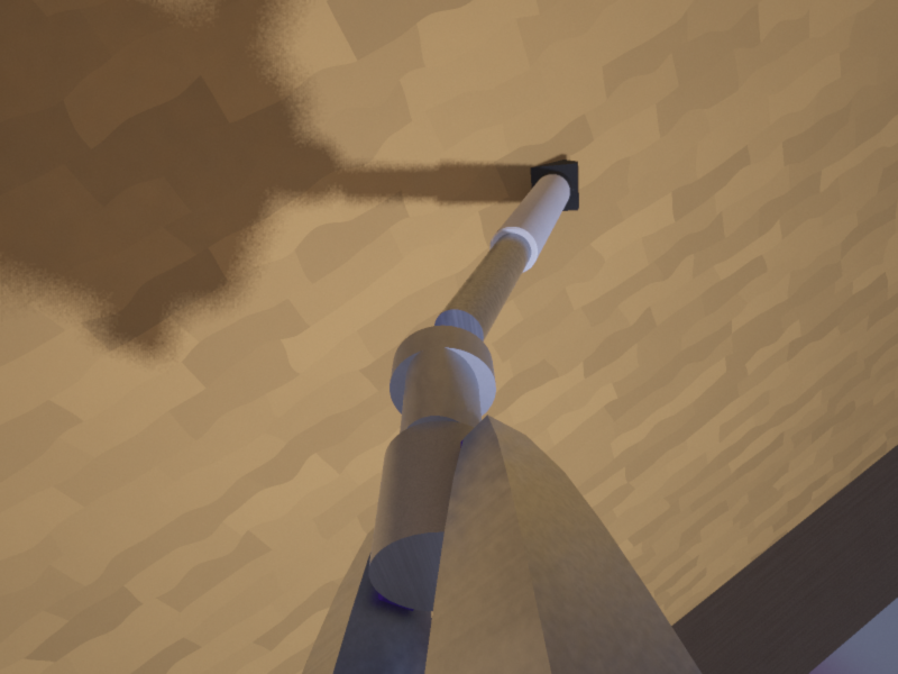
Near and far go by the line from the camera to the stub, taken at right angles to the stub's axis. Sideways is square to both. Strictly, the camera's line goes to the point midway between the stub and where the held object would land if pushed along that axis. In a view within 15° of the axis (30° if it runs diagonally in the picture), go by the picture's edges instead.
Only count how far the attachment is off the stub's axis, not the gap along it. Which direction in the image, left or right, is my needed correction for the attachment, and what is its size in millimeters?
Left, 1 mm
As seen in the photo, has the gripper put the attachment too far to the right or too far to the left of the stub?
It has put it too far to the right.
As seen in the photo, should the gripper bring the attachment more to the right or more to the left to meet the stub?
It should bring it more to the left.
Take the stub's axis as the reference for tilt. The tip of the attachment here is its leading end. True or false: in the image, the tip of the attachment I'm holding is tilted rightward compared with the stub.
False
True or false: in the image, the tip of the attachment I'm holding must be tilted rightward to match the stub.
True
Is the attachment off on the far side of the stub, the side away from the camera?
No
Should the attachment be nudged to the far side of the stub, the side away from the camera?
Yes
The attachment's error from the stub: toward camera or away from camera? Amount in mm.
Toward camera, 5 mm.
